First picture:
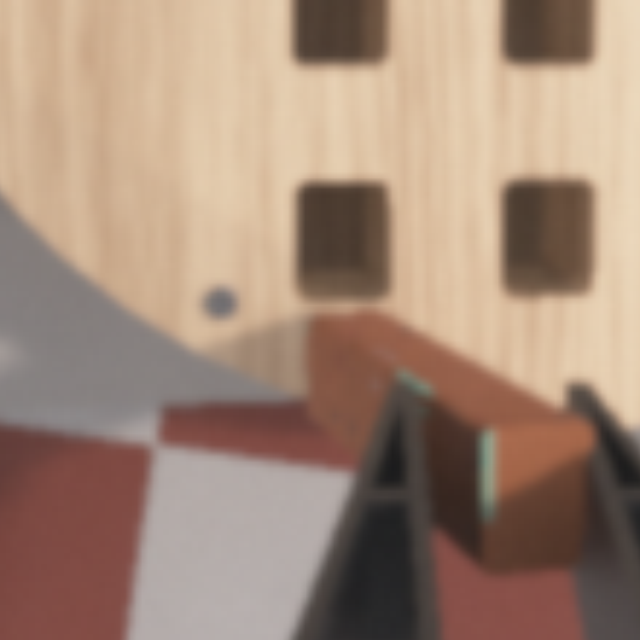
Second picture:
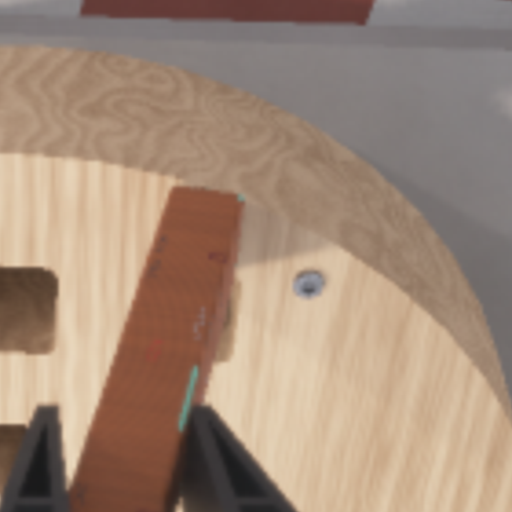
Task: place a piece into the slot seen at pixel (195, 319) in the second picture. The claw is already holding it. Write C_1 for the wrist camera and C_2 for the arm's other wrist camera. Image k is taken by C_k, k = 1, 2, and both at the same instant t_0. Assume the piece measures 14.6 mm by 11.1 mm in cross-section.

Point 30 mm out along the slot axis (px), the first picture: (365, 271)

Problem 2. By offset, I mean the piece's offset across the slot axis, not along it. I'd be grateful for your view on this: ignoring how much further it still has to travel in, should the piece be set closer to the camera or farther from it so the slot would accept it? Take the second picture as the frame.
farther
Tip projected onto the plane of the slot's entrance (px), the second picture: (203, 228)
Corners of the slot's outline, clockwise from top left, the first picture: (292, 180), (391, 178), (391, 301), (294, 303)

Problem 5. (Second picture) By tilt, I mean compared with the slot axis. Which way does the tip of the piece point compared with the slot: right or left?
Right

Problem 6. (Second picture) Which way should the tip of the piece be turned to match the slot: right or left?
Left
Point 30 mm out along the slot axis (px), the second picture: (197, 442)
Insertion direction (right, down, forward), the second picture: [0.09, -0.67, 0.74]
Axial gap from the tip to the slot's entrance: 1 mm
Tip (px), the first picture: (346, 362)
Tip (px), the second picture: (203, 232)
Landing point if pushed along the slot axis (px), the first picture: (345, 361)
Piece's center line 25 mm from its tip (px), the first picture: (398, 399)
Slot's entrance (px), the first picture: (342, 241)

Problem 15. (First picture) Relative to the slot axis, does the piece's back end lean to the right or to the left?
Right

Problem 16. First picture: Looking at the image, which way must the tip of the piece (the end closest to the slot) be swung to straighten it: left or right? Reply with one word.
right

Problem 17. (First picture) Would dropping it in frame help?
No
